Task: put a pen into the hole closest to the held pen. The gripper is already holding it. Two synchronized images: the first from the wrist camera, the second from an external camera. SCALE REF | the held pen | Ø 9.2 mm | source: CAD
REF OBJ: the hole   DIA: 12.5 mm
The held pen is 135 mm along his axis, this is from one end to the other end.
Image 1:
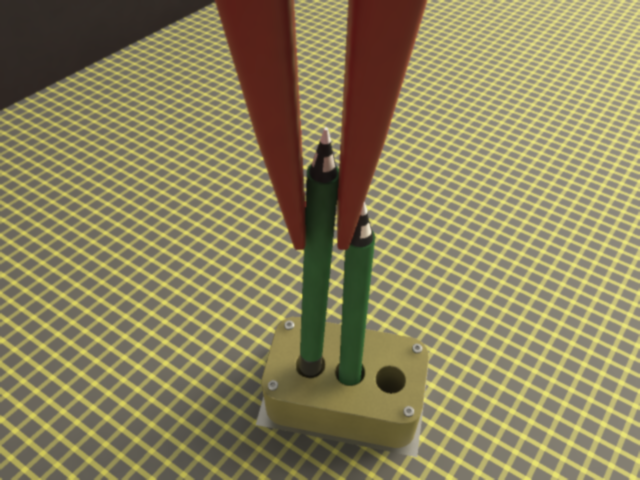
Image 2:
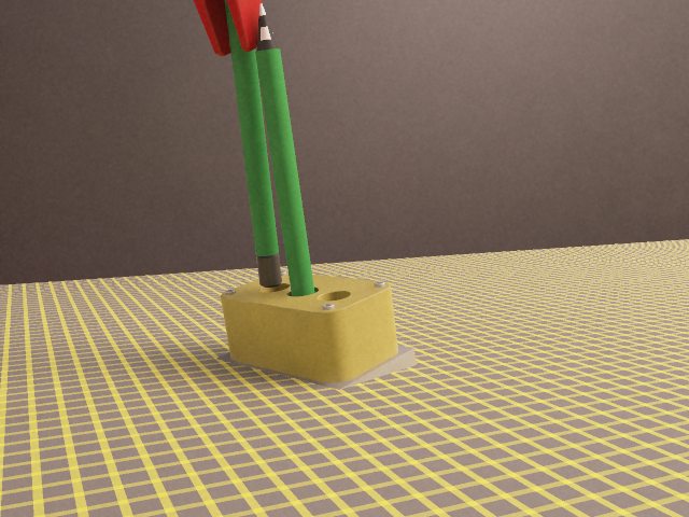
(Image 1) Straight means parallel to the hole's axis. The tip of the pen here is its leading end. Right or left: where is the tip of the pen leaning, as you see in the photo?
left
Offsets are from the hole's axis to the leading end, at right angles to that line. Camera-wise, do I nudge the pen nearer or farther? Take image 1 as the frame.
farther
